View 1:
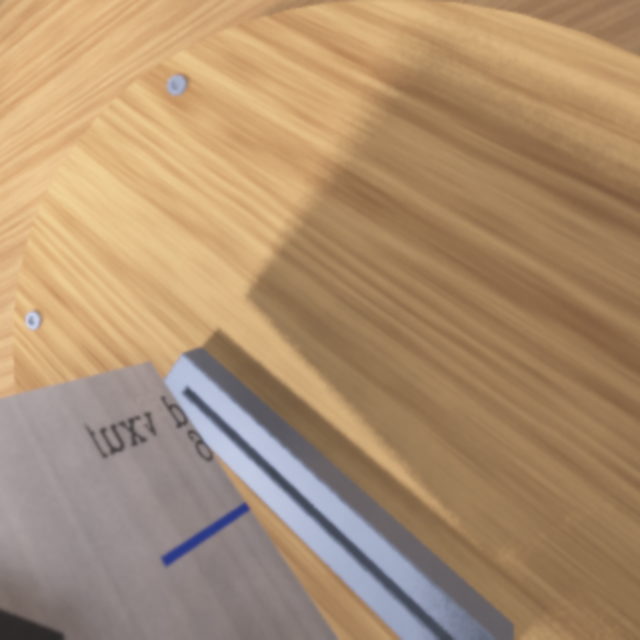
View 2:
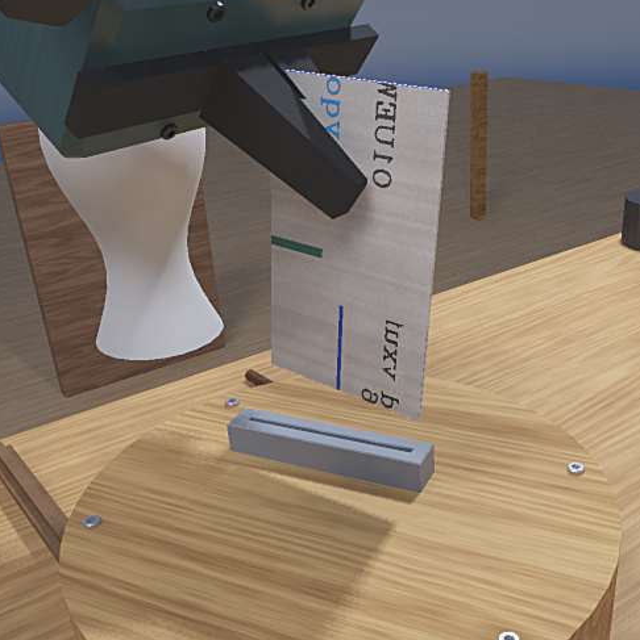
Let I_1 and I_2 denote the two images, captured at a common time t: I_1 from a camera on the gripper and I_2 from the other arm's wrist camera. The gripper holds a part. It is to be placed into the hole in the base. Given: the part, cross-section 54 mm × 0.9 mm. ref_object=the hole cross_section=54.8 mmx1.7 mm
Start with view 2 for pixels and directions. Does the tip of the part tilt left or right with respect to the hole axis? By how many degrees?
Left, 6°

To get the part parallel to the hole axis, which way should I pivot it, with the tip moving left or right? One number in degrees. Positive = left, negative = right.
-6

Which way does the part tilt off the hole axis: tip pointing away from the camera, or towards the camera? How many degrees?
Towards, 1°

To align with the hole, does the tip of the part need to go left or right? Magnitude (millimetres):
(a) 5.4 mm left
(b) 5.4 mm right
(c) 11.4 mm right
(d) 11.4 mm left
a

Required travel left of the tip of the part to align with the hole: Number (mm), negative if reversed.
5.4

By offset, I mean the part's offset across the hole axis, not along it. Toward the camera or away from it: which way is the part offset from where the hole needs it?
Toward

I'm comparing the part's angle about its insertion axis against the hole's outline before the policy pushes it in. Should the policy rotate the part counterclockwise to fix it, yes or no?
Yes.

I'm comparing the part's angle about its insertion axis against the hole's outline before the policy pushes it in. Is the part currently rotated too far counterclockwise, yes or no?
No.

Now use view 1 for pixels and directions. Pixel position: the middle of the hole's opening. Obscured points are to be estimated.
(301, 501)

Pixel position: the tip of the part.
(243, 500)

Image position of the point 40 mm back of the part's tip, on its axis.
(96, 595)

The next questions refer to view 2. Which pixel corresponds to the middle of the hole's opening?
(326, 433)

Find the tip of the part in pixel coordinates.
(341, 391)

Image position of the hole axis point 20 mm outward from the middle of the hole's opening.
(321, 374)

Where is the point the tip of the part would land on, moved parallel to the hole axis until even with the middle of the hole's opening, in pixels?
(345, 436)

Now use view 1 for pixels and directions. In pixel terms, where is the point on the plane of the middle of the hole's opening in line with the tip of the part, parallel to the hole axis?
(272, 474)
